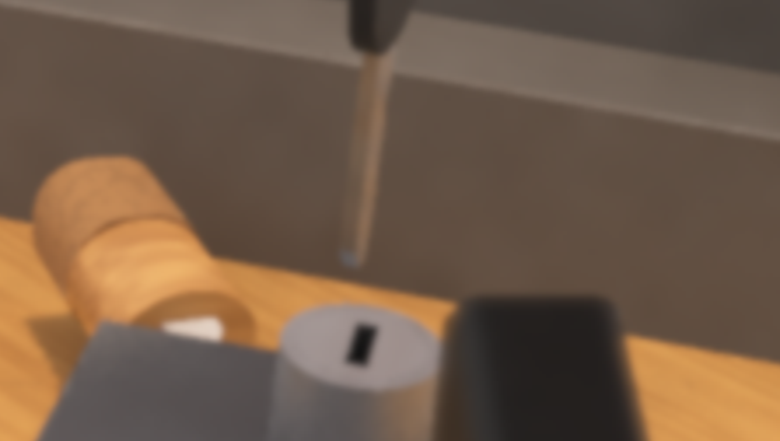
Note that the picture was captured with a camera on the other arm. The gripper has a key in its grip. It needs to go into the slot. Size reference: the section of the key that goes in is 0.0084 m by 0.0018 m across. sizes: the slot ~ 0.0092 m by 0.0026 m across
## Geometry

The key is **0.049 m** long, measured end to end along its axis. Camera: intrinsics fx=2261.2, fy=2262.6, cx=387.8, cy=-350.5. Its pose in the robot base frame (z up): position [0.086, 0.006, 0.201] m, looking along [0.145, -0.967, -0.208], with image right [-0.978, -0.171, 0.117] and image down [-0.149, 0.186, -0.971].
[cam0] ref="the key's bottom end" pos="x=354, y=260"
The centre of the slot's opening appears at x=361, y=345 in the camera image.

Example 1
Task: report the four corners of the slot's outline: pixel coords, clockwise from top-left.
x=356, y=322, x=379, y=326, x=367, y=367, x=343, y=363
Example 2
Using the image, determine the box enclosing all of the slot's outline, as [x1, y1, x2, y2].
[343, 322, 379, 367]
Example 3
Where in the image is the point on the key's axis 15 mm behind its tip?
x=370, y=131
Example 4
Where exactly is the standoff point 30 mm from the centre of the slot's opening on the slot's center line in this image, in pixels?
x=394, y=90
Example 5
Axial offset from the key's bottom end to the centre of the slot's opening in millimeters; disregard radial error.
11.5 mm
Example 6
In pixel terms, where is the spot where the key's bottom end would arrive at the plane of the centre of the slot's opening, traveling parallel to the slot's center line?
x=342, y=357
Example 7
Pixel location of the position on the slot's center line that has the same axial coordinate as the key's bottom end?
x=374, y=249
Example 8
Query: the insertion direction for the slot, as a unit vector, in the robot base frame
[0.00, 0.00, -1.00]
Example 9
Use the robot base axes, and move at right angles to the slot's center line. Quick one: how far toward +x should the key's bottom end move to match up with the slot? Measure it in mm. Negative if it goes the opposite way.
-1.6
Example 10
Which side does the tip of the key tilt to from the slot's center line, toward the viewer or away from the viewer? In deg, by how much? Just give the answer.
0°
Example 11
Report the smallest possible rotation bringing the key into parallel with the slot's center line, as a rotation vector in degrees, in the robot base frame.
[0, 0, 0]
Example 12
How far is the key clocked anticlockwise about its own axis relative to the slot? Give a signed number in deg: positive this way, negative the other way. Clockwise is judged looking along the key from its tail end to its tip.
-6
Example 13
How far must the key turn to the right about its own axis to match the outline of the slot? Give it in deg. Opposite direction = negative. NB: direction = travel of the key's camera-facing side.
+6
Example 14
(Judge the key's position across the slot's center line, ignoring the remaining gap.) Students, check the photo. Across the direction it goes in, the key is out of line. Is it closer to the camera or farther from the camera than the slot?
Closer
